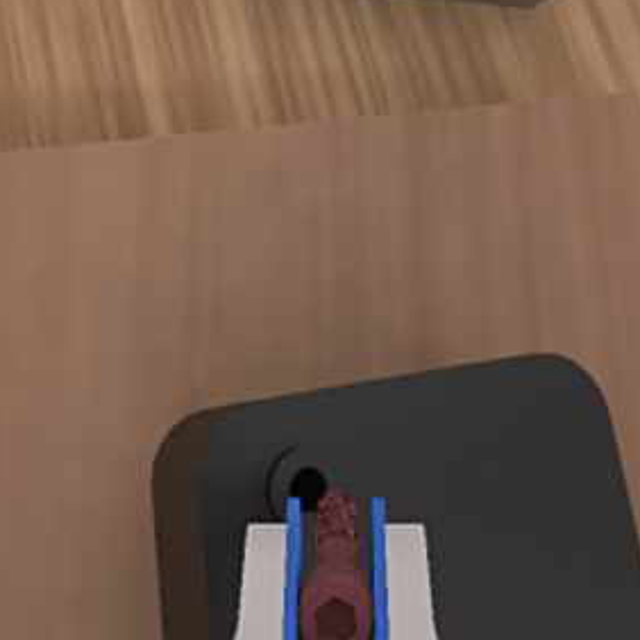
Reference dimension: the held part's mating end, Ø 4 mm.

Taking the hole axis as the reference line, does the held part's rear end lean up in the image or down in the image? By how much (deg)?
14° down
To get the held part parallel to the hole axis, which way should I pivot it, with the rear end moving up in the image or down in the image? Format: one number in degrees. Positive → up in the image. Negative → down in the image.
14
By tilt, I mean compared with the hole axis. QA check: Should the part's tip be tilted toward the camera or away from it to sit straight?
The tip should be tilted 15° toward the camera.
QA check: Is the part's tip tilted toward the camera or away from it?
The tip is tilted 15° away from the camera.
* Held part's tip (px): (335, 511)
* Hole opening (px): (308, 489)
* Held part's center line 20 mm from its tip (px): (335, 577)
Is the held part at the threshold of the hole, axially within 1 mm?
No
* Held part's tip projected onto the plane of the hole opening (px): (307, 506)
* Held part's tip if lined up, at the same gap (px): (337, 492)
